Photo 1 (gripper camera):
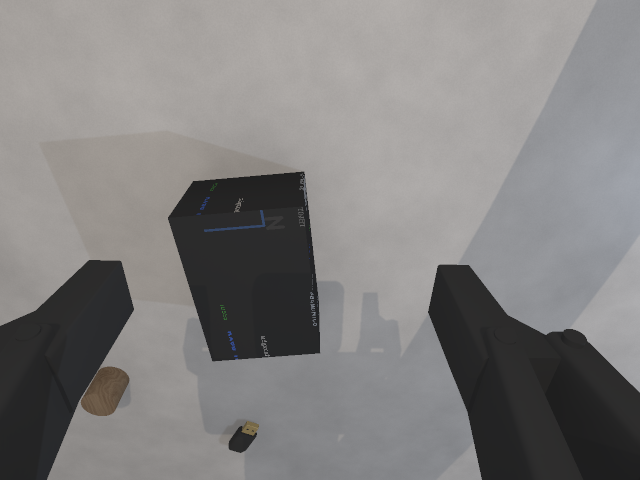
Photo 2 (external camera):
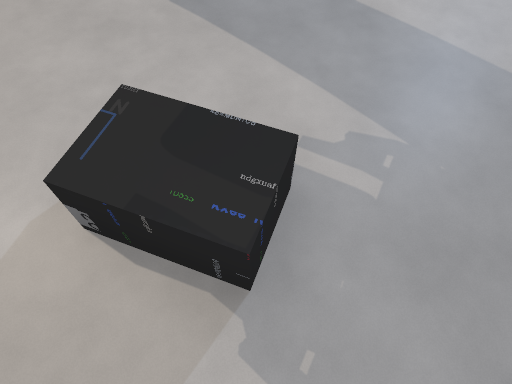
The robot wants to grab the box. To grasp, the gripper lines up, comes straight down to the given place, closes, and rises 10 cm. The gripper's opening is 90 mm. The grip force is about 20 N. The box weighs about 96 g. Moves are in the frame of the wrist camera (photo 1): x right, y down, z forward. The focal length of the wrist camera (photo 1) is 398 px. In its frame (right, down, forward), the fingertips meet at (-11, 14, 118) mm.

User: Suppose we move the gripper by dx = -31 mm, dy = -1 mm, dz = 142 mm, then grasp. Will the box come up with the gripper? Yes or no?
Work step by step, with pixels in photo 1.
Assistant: Open fingertips: (185, 259) and (323, 261)
Their height above the table: 19 mm
Way in: clear.
The fingers overlap it by 32 mm from their tips.
Width at the pads: 72 mm
Once gripped, the pads press on it about 5° from head-on.
Weight: about 96 g
Center of mass: (257, 268), 2 mm horizontally from the middle of where it's gripped
The pads can hold that.
Answer: Yes

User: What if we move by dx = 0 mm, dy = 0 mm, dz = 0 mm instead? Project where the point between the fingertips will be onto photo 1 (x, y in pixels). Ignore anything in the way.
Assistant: (282, 288)
